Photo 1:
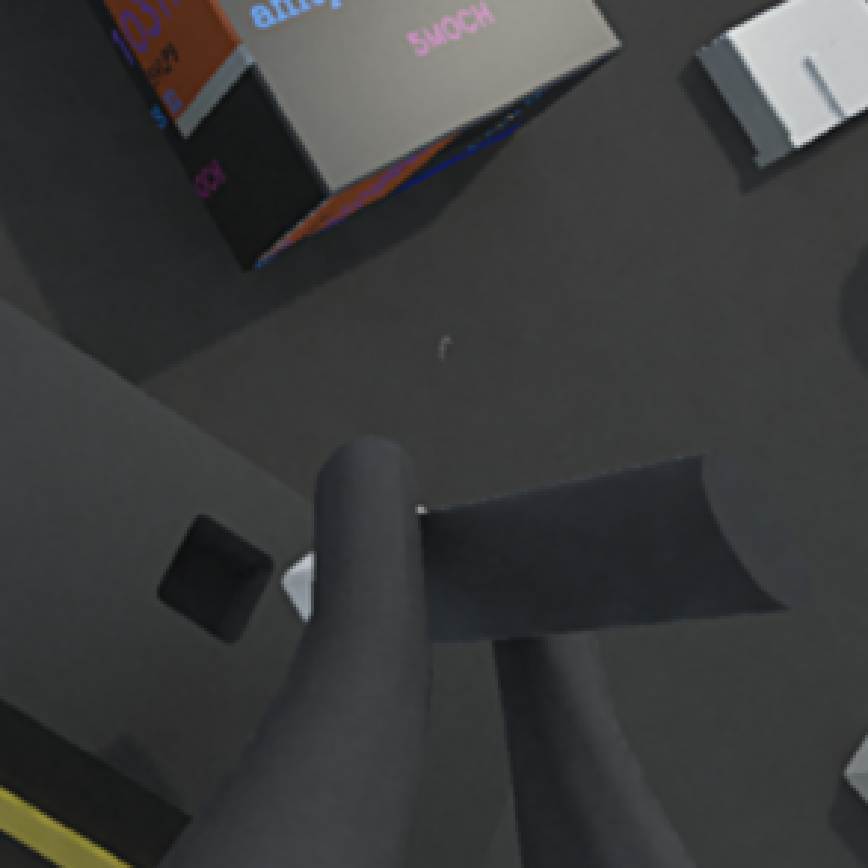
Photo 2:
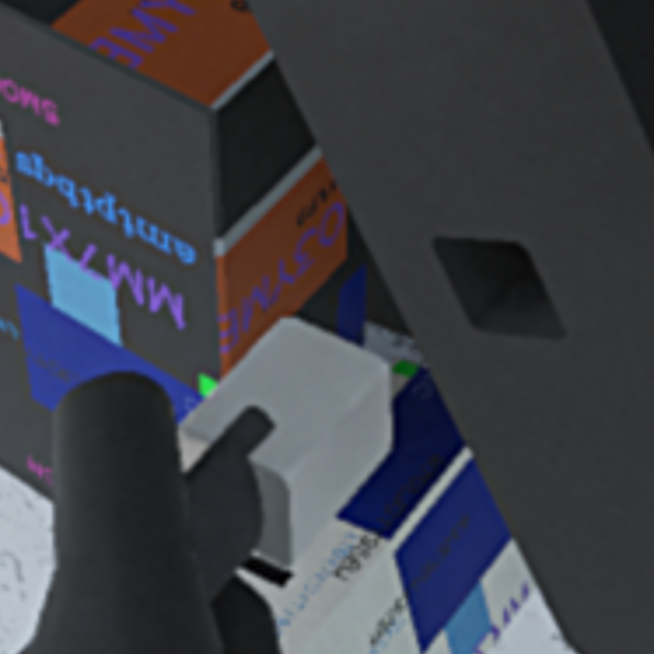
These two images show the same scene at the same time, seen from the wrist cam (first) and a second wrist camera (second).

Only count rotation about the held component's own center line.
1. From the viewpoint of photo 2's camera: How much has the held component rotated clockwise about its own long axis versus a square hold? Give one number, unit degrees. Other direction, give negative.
24.7
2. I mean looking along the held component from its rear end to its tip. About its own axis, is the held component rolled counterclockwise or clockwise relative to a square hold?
clockwise
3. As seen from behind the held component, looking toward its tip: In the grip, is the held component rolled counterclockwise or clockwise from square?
clockwise
